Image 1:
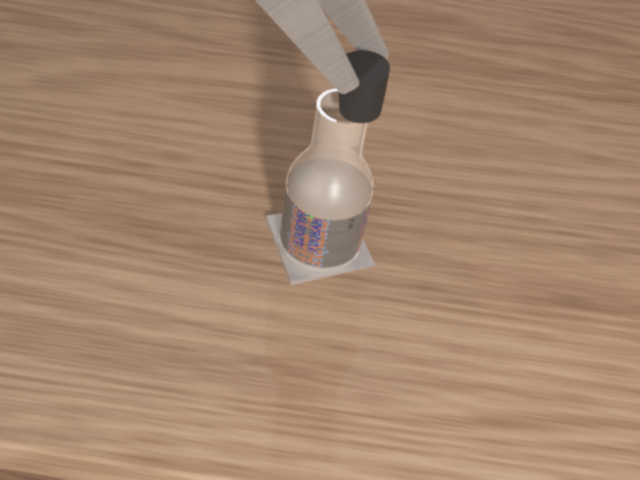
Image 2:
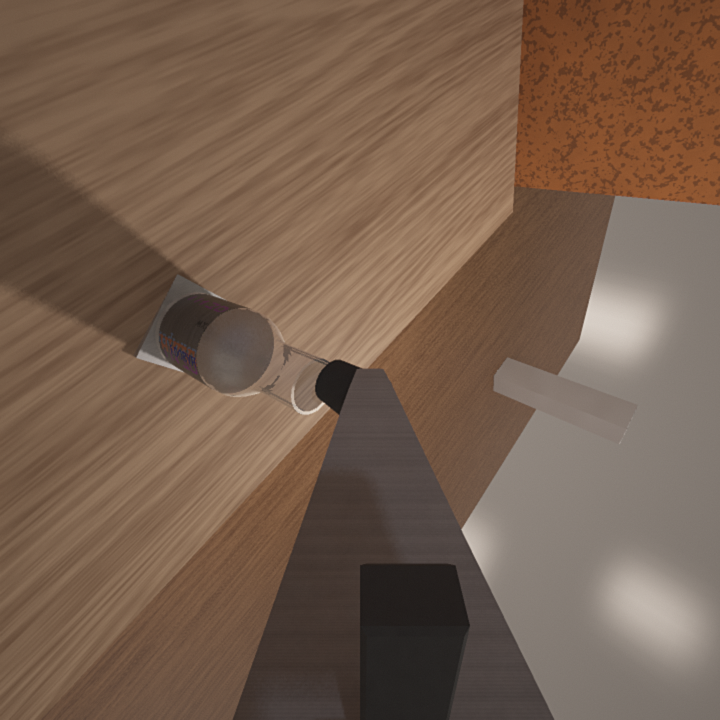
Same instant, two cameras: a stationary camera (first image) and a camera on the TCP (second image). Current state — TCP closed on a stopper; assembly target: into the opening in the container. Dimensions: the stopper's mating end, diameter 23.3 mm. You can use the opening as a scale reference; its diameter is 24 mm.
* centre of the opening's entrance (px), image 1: (343, 105)
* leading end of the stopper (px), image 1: (360, 109)
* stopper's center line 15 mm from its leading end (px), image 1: (362, 85)
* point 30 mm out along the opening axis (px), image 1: (352, 56)
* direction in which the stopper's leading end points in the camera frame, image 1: [-0.03, 0.64, 0.77]
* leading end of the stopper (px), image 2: (331, 380)
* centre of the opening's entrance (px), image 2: (313, 386)
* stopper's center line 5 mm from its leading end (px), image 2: (339, 384)
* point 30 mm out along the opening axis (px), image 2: (365, 410)
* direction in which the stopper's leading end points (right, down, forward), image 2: [-0.73, -0.37, 0.57]
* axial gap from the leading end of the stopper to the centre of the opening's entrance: 2.7 mm
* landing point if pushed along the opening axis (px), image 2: (327, 378)
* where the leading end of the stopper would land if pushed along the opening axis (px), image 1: (359, 113)
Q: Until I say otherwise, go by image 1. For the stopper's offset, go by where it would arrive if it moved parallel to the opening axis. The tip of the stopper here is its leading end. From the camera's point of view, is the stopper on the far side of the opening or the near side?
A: The near side
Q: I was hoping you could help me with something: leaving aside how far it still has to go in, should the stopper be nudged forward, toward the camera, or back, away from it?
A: back
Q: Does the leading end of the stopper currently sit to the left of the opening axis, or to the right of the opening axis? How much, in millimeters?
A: 8.4 mm right
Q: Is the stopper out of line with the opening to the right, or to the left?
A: right
